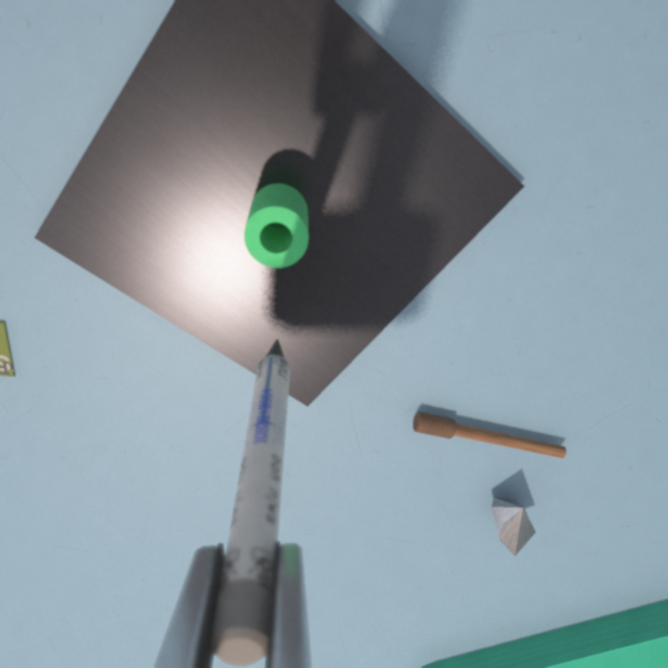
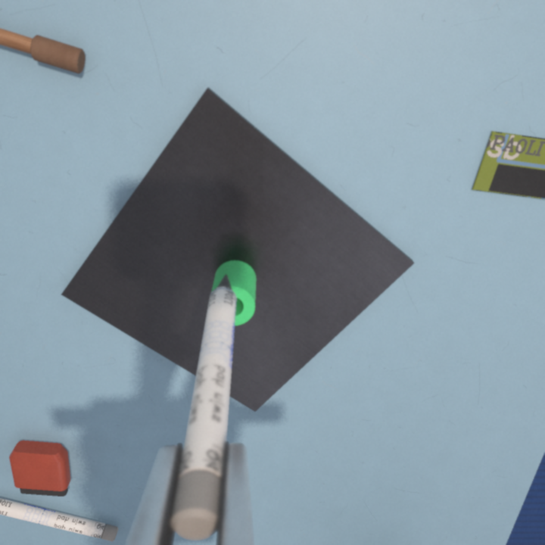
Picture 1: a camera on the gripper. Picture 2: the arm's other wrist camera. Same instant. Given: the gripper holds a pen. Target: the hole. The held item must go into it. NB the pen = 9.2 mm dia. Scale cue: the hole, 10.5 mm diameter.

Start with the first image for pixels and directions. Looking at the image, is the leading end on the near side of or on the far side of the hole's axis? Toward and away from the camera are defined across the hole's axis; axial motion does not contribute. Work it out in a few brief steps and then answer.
The first image: leading end at (277, 340), hole at (276, 238)
The second image: leading end at (226, 275), hole at (232, 306)
Let g be the gap along the axis, d the offset away from the first image's camera, and s the offset to the right in the first image
s ≈ 3.3 mm
In the first image it looks 31.1 mm out along the axis: 0.35 g + 0.94 d - 0.02 s = 31.1
In the second image it looks -11.5 mm out along the axis: 0.52 g - 0.85 d + 0.02 s = -11.5
Solving: g = 19.9 mm, d = 25.8 mm
So: far side

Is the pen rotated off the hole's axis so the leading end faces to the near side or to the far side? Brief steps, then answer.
If it were straight, the pen would be seen about 31° from end-on
It's seen about 30° from end-on
Its tail end leans 31 - 30 = 1° to the near side, so its leading end points to the far side
So: far side

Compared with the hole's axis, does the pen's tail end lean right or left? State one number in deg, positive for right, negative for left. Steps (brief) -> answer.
Leading end at (277, 340)
50 mm back along its center line: (264, 446)
If it were straight, that would be at (268, 451)
The difference has a component of 4.8 px left
At about 4.34 px/mm, that's 4.8 / 4.34 = 1.1 mm
Its tail end leans asin(1.1 / 50) = 1° that way, so its leading end points right
So: -1
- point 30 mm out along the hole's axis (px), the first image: (271, 277)
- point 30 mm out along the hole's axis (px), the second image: (226, 347)
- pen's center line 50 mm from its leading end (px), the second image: (215, 361)
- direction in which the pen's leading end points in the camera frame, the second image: [-0.03, -0.48, 0.88]
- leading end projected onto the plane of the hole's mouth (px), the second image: (229, 253)
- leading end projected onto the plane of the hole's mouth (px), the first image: (279, 310)

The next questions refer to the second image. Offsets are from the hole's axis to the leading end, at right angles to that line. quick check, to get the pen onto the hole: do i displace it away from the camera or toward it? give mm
away from the camera, 25.6 mm

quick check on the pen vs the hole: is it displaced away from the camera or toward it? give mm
toward the camera, 25.6 mm
